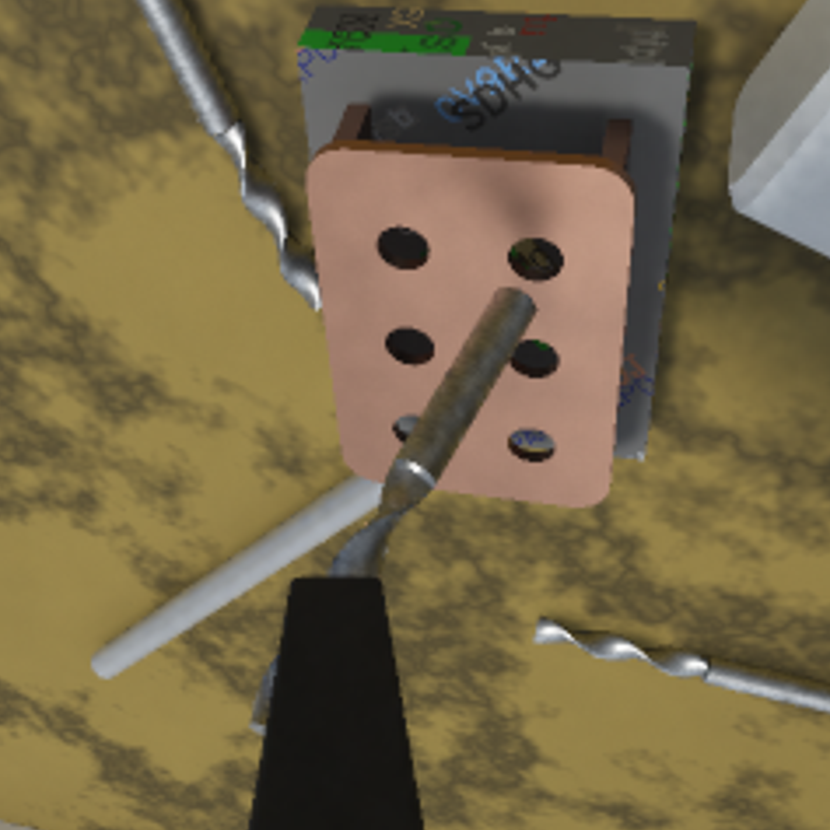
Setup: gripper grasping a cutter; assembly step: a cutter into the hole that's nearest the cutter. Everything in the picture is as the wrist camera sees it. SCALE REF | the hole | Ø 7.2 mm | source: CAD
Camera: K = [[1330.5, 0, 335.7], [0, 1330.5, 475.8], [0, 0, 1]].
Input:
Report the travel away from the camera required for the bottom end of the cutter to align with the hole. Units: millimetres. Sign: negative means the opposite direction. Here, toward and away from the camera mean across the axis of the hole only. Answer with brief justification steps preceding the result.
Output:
Leading end at x=517, y=299, hole at x=535, y=259
Gap along the axis ≈ 8.5 mm
Pushed straight in, it lands at x=528, y=256
Its miss has a component of 2.0 px closer to the camera
Scale that way ≈ 6.12 px/mm
Offset = 2.0 / 6.12 = 0.3 mm
Answer: 0.3

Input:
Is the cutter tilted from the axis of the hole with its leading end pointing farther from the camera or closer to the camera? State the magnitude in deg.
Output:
16 degrees closer

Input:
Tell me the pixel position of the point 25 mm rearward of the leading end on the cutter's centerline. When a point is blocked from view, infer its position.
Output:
x=422, y=458

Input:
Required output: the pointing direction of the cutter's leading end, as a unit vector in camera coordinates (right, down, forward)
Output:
[0.49, -0.80, 0.35]
